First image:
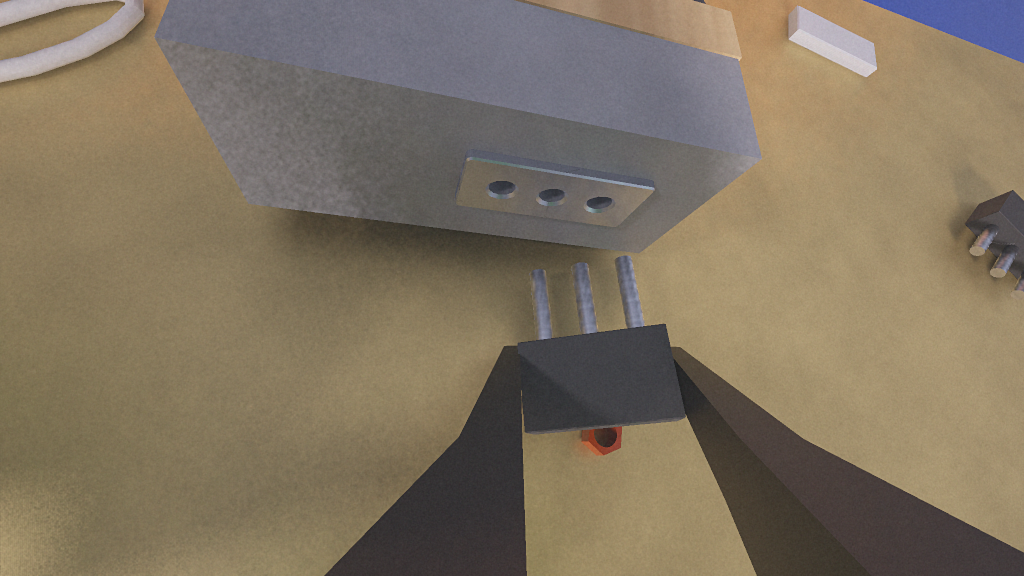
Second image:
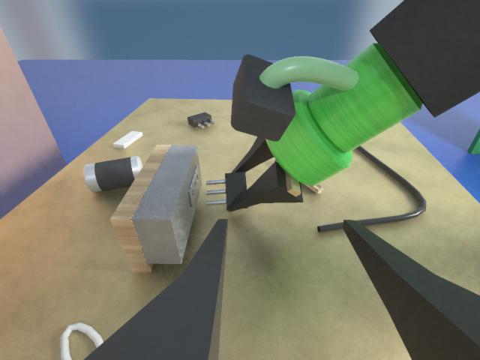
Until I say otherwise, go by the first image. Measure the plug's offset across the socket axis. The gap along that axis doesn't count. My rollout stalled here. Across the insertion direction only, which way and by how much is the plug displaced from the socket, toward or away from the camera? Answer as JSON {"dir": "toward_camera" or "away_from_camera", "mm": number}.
{"dir": "away_from_camera", "mm": 26.5}
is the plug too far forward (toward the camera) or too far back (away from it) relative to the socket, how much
too far back, 26.5 mm
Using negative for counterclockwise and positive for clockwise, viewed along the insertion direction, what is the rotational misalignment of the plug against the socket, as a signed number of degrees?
-27.1°
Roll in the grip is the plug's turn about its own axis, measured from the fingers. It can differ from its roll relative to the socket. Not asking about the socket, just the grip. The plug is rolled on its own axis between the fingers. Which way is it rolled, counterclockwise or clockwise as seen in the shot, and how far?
Counterclockwise, 12.1°
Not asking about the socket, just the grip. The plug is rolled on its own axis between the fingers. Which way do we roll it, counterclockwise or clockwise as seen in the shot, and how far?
Clockwise, 12.1°
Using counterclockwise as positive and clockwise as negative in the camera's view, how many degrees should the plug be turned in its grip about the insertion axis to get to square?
-12.1°
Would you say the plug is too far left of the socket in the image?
No
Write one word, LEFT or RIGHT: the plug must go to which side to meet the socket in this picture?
LEFT
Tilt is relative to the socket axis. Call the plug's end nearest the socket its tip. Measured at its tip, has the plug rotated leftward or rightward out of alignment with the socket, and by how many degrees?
Leftward, 5.0°
